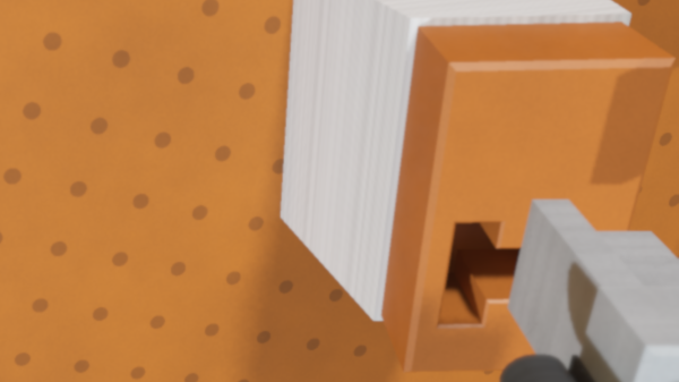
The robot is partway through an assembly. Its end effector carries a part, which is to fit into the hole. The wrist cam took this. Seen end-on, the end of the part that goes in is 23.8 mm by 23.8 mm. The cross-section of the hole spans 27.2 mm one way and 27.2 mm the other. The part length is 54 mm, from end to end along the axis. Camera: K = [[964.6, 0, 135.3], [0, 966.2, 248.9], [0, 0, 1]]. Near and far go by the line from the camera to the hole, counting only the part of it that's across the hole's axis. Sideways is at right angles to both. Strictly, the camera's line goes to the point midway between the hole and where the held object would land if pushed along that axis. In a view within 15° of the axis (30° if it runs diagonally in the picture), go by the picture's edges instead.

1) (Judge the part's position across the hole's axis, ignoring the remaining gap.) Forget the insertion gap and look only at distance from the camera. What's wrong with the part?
Too close to the camera.

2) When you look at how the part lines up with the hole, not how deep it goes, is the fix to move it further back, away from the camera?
Yes

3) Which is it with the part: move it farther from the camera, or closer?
Move it farther from the camera, 16 mm.

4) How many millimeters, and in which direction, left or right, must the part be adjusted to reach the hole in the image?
14 mm, left

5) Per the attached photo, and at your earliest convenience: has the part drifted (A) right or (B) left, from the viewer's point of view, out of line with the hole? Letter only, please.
A
